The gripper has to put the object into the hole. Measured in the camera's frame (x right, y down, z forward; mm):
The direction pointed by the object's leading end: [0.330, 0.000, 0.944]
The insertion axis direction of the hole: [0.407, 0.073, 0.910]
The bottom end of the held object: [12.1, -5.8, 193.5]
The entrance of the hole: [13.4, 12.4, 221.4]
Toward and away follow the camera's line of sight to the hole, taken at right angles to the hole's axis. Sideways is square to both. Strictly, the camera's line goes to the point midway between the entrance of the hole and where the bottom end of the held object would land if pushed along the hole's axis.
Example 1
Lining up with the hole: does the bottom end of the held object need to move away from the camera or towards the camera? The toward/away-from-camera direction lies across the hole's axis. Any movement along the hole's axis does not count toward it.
Away
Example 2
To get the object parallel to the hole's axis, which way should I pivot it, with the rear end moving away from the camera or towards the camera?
Away
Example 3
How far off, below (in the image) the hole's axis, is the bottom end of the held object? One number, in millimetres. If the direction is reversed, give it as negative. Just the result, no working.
-17.6
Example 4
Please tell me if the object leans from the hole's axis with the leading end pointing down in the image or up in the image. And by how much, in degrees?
Up, 3.4°
